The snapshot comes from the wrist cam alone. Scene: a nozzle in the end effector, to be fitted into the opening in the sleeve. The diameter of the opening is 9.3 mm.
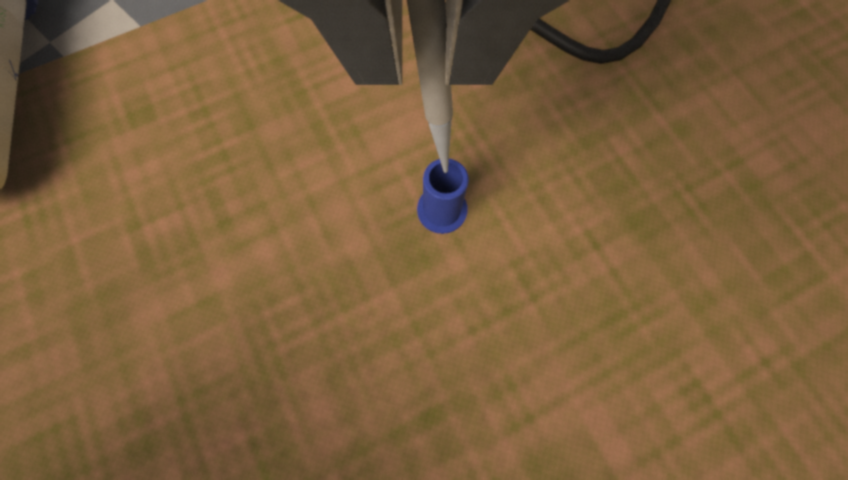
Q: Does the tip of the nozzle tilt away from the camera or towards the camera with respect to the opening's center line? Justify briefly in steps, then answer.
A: If it were straight, the nozzle would be seen about 26° from end-on
It's seen about 32° from end-on
Its top leans 32 - 26 = 6° away from the camera, so its tip points towards the camera
So: Towards

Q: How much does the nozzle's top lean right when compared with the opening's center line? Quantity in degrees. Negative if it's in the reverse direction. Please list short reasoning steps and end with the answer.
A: Tip at (445,170)
50 mm back along its center line: (426,8)
If it were straight, that would be at (461,32)
The difference has a component of 37.2 px left
At about 6.2 px/mm, that's 37.2 / 6.2 = 6.0 mm
Its top leans asin(6.0 / 50) = 7° that way, so its tip points right
So: -7

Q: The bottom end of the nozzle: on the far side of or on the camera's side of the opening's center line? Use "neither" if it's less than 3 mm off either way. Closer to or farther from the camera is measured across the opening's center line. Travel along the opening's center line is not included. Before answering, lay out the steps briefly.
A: Tip at (445,170), opening at (445,177)
Gap along the axis ≈ 1.5 mm
Pushed straight in, it lands at (445,173)
Its miss has a component of 4.7 px away from the camera
Scale that way ≈ 3.35 px/mm
Offset = 4.7 / 3.35 = 1.4 mm
So: neither
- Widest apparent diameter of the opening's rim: 34 px
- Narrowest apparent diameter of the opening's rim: 31 px
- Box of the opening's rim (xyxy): [428, 162, 462, 193]
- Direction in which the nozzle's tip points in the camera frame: [0.11, 0.38, 0.92]
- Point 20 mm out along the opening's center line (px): (450,140)
